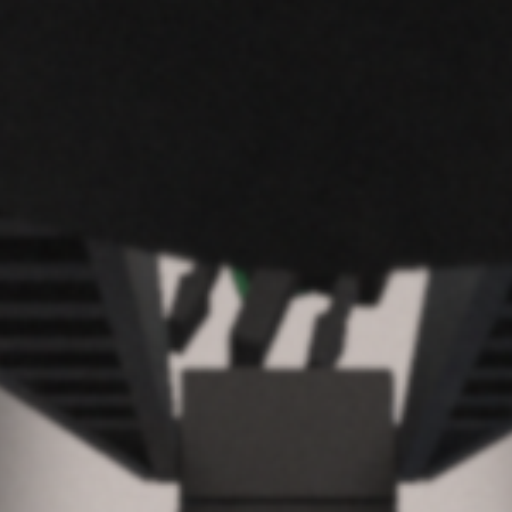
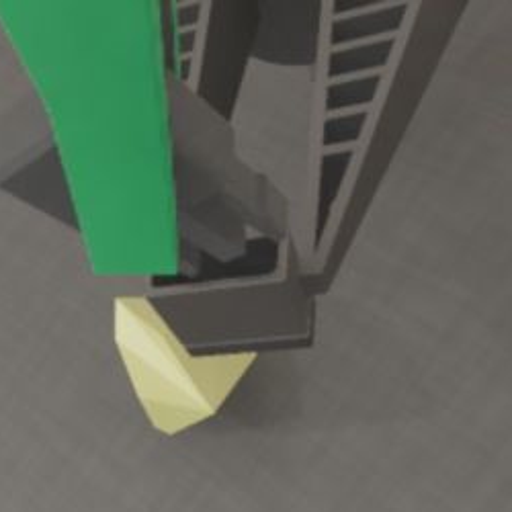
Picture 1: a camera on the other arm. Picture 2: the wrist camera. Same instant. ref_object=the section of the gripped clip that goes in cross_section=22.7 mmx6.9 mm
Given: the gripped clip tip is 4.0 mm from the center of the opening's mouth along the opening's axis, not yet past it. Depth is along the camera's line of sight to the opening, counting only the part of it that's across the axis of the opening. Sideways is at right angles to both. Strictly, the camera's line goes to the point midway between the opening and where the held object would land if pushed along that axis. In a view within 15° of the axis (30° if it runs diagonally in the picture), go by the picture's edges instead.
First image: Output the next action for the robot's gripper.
Tilt the gripped clip's rear end 19° to the left and 10° toward the viewer, pivoting on its tip. Shift the gripped clip 5 mm to the right and 1 mm away from the viewer. Then slide it straight in.
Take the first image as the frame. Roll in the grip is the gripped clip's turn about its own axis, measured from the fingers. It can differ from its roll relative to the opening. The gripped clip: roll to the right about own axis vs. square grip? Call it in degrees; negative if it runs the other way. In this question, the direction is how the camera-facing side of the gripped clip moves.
-10
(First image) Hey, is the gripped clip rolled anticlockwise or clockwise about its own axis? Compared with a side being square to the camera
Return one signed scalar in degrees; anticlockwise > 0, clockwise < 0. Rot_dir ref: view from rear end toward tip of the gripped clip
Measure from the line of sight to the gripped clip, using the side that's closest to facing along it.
-13
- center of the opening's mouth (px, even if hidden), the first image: [286, 387]
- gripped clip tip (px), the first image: [242, 357]
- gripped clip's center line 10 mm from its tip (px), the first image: [268, 300]
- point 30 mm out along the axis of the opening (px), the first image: [284, 187]
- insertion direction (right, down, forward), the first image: [0.00, 0.94, -0.35]
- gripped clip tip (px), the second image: [236, 240]
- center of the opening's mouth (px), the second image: [213, 262]
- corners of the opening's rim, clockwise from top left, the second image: [155, 252], [280, 234], [276, 272], [149, 288]
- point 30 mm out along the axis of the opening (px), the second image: [135, 124]
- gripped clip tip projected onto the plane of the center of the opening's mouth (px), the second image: [243, 254]
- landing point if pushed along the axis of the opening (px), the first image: [242, 385]
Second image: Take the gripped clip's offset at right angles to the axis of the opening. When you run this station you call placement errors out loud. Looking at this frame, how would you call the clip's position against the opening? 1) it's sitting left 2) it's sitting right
2
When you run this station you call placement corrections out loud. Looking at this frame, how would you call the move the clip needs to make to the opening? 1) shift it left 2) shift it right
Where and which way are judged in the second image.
1
